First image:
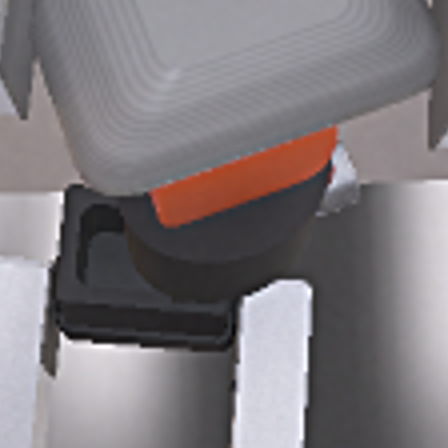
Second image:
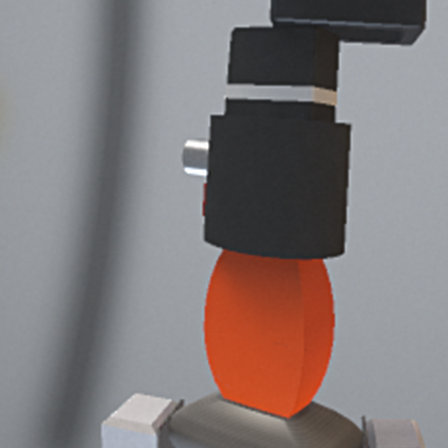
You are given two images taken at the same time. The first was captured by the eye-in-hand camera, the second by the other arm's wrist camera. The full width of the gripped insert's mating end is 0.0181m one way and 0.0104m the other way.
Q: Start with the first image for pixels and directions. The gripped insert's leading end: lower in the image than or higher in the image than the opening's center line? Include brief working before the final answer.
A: Tip at (219, 256), opening at (145, 248)
Gap along the axis ≈ 0.2 mm
Pushed straight in, it lands at (218, 256)
Its miss has a component of 6.9 px toward the bottom of the picture
Scale that way ≈ 6.39 px/mm
Offset = 6.9 / 6.39 = 1.1 mm
Final answer: Lower
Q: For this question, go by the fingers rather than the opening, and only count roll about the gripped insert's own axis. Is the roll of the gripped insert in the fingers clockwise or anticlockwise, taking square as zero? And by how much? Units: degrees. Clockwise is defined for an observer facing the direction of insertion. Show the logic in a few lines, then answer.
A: Across its tip, its midline runs from (165, 275) to (272, 237)
Square in the fingers, that would run from (162, 252) to (275, 260)
So it's rolled about 25° anticlockwise
Final answer: Anticlockwise, 25 degrees
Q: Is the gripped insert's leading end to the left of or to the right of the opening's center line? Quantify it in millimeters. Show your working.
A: Tip at (219, 256), opening at (145, 248)
Gap along the axis ≈ 0.2 mm
Pushed straight in, it lands at (218, 256)
Its miss has a component of 73.7 px to the right
Scale that way ≈ 6.61 px/mm
Offset = 73.7 / 6.61 = 11.1 mm
Final answer: Right, 11.1 mm
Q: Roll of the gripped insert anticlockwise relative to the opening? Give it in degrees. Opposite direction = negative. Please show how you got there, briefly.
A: Across its tip, its midline runs from (165, 275) to (272, 237)
Matched to the opening, that would run from (162, 252) to (275, 260)
So it's rolled about 25° anticlockwise
Final answer: 25
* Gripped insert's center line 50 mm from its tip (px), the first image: (227, 144)
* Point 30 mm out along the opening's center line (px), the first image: (136, 188)
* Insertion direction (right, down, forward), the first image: [-0.03, 0.34, 0.94]
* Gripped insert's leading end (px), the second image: (285, 31)
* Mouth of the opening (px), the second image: (347, 34)
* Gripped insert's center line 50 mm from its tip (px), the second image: (269, 303)
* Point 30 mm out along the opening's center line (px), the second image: (338, 199)
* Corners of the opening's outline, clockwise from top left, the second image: (287, 24), (407, 30), (400, 43), (293, 37)
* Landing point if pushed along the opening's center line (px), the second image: (285, 30)
